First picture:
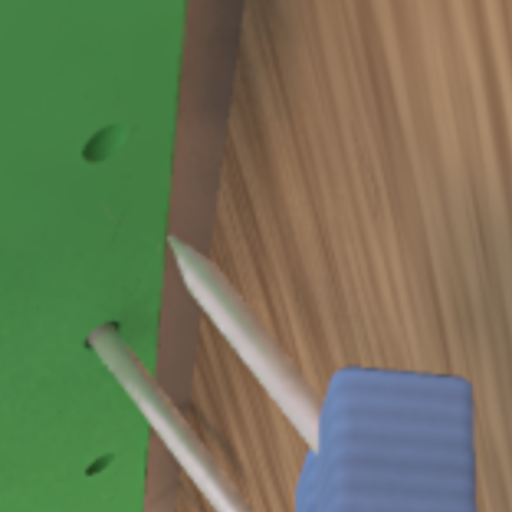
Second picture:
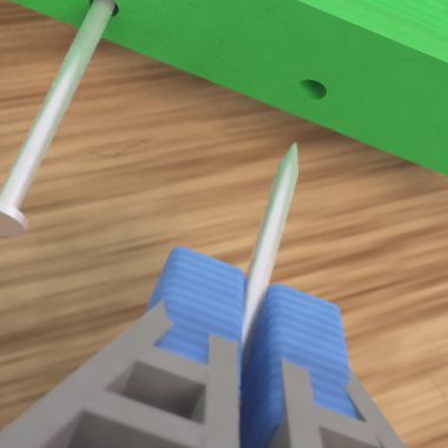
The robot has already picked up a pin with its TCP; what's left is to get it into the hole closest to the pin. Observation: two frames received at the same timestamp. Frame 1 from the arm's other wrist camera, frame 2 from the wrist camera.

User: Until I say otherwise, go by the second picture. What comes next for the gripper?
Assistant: It's lined up and straight, so push it straight in.
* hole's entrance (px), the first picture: (105, 143)
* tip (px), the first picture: (170, 236)
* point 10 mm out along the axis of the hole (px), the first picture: (180, 238)
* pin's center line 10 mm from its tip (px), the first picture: (248, 336)
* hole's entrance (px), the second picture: (311, 89)
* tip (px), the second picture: (294, 143)
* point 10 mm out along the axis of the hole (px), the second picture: (295, 150)
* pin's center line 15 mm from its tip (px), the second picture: (266, 247)
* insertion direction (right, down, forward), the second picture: [0.26, -0.80, 0.54]
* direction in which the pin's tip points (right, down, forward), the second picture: [0.26, -0.80, 0.54]
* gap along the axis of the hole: 9.3 mm
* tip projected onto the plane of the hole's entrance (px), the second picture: (310, 87)
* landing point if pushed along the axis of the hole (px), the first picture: (101, 148)
